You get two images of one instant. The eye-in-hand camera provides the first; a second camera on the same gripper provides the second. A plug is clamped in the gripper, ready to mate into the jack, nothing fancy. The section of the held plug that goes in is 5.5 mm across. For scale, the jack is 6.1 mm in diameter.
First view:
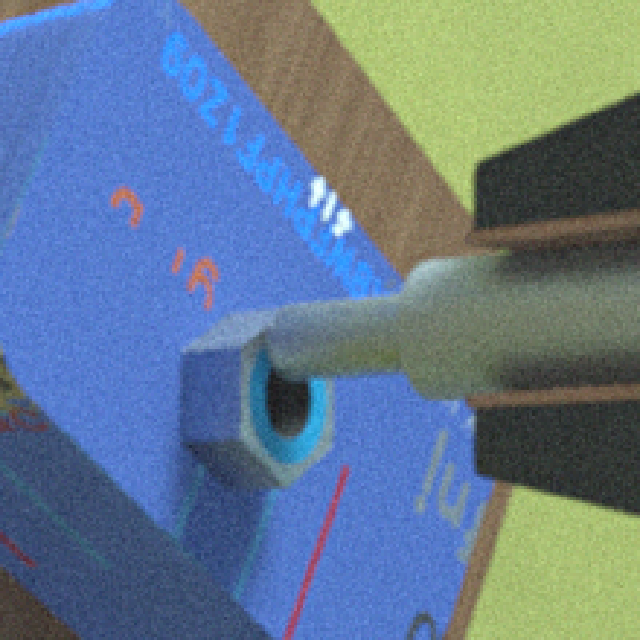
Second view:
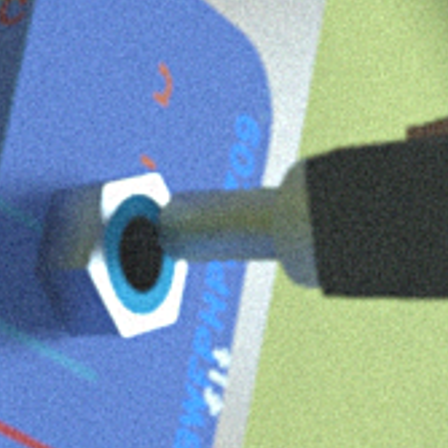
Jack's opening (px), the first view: (288, 398)
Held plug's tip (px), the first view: (279, 343)
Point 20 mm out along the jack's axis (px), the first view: (574, 381)
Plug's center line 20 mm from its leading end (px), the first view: (574, 320)
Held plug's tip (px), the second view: (169, 227)
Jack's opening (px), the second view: (141, 254)
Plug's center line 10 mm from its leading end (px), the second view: (294, 223)
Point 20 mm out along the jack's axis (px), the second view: (406, 235)
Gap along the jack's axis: 0.2 mm
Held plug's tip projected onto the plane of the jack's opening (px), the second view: (167, 227)
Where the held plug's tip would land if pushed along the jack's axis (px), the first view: (276, 344)
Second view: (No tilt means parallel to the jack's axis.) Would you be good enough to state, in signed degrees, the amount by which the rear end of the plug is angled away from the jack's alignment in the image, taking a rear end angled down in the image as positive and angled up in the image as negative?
+2°
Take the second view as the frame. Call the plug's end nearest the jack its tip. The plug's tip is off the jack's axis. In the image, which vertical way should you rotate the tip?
Down
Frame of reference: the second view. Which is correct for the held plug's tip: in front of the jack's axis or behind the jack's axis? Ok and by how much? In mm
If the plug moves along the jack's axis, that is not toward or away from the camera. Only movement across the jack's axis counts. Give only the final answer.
Behind, 3.6 mm
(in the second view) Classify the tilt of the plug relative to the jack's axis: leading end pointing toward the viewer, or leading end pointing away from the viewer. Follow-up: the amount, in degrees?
0°
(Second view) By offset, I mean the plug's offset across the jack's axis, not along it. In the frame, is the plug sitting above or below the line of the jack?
Above
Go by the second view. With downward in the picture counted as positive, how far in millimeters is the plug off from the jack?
-1.9 mm
